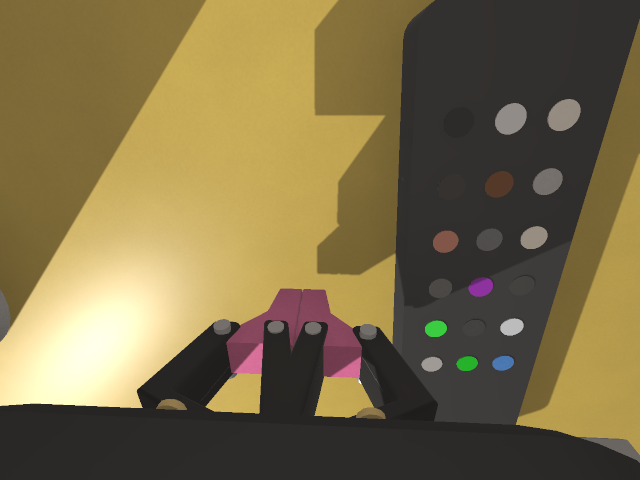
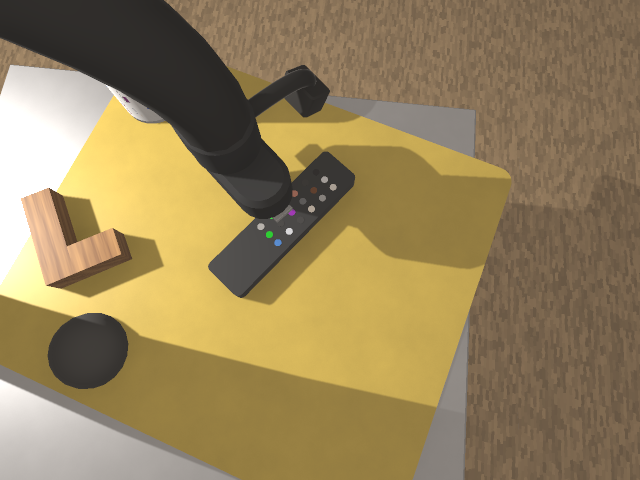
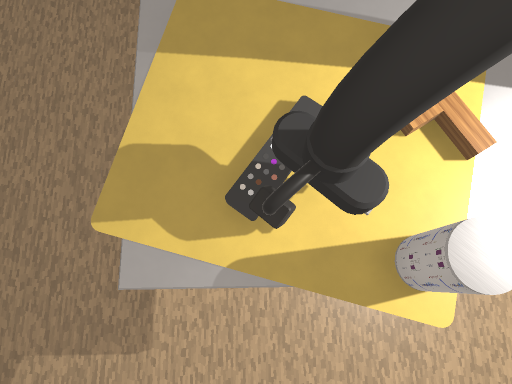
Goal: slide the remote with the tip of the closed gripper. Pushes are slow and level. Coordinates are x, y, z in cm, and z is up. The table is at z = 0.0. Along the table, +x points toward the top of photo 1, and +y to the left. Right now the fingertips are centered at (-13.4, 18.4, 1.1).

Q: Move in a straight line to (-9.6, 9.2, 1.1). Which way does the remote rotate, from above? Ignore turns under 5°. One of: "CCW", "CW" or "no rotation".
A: CW
